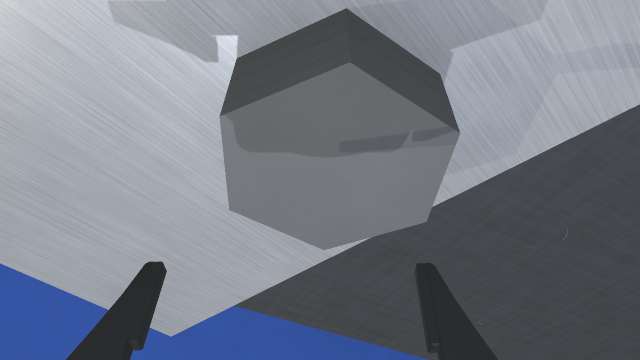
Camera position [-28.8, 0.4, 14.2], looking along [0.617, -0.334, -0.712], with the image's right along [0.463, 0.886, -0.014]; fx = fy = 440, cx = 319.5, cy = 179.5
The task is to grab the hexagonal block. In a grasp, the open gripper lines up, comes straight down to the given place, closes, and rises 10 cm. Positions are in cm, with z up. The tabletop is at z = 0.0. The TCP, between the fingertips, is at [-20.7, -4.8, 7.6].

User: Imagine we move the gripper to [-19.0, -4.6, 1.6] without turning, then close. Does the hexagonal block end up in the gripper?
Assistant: No.

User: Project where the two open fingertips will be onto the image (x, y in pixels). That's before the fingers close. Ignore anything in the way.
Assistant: [242, 153] and [414, 153]

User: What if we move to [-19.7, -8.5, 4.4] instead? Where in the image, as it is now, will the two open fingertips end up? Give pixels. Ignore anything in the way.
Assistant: [127, 232] and [310, 232]

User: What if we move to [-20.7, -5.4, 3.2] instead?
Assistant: [186, 160] and [380, 160]
